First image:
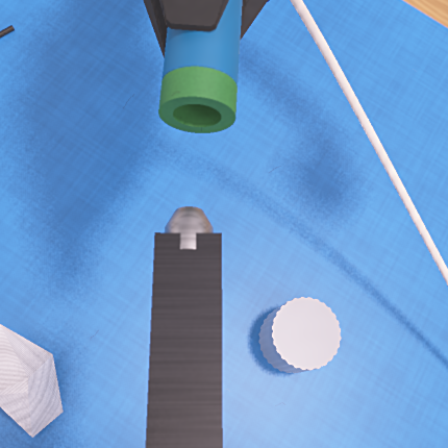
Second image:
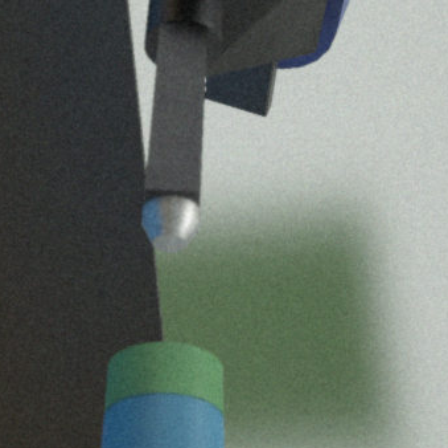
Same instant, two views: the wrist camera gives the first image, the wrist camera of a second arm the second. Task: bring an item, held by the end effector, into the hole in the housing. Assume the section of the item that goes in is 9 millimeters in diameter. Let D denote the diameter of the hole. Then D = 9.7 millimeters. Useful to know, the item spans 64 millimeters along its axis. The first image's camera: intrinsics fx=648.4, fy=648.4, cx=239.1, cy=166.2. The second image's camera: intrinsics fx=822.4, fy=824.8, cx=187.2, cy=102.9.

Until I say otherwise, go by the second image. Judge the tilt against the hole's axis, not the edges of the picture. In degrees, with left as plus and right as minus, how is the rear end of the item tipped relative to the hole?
-2°
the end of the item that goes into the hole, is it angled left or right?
left
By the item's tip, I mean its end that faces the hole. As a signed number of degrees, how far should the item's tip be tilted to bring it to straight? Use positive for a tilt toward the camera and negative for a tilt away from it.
+3°
